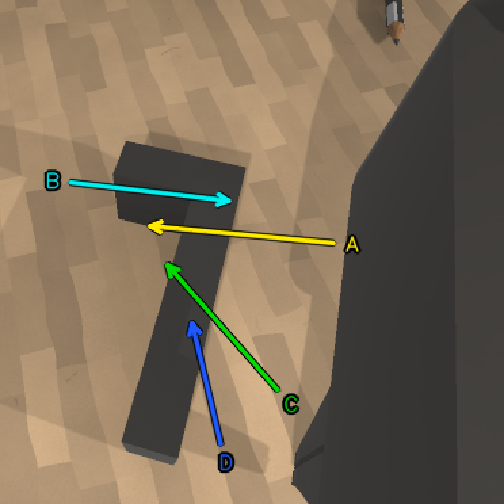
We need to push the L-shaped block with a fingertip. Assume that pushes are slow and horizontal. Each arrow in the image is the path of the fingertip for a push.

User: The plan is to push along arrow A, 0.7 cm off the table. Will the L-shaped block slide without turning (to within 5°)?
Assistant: No
